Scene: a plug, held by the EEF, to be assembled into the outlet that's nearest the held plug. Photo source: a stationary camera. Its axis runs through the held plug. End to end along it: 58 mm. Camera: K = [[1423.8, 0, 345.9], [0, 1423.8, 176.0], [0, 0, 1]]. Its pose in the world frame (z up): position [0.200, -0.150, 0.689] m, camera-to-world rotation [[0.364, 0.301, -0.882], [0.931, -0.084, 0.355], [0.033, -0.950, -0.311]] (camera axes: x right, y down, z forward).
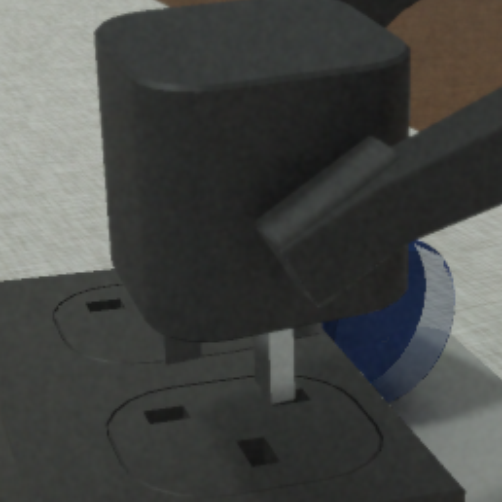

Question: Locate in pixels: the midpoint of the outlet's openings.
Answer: [244, 430]
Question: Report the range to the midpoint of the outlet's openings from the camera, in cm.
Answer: 24.5 cm
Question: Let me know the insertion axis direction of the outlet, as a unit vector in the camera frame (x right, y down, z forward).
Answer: [-0.03, 0.95, 0.31]
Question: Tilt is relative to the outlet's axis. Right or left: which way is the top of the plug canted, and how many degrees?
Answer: Left, 2.4 degrees
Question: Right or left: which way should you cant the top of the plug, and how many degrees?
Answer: Right, 2.4 degrees
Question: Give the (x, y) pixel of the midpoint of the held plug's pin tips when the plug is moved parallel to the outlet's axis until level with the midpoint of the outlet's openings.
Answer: [258, 427]
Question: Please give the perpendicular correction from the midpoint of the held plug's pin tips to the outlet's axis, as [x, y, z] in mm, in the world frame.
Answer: [0.5, -2.7, 0.0]
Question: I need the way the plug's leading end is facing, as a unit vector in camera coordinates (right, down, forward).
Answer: [0.01, 0.93, 0.38]
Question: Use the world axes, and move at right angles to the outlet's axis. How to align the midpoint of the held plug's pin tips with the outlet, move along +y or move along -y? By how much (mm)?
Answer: -y, 2.7 mm
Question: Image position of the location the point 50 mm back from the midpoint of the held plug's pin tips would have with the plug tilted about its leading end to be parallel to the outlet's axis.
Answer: [264, 82]
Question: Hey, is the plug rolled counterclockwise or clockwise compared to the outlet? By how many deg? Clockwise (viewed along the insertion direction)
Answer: Counterclockwise, 0.9°
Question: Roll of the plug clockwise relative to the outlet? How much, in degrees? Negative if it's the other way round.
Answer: -0.9
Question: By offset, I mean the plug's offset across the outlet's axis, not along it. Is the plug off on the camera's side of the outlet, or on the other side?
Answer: the other side
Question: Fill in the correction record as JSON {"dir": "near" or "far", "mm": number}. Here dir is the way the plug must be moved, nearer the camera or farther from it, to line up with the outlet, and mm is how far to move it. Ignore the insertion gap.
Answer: {"dir": "near", "mm": 1.3}
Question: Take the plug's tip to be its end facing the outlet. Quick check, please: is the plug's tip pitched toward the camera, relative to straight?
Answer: No
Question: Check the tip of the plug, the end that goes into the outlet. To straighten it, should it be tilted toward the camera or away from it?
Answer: Toward the camera
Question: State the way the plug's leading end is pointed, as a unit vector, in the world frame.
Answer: [-0.05, 0.06, -1.00]
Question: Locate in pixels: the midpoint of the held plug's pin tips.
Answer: [259, 371]
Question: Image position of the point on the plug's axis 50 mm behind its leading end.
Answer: [250, 88]
